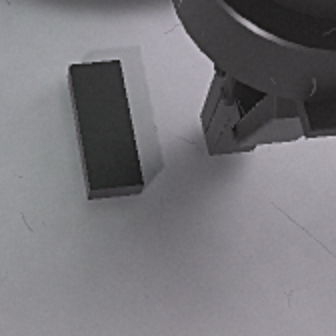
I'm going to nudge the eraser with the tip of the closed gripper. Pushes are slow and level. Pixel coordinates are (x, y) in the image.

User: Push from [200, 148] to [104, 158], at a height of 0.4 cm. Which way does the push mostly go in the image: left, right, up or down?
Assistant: left

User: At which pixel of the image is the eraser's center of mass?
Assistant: [104, 128]

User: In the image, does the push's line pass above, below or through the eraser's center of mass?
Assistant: Below it

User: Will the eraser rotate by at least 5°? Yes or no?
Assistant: Yes
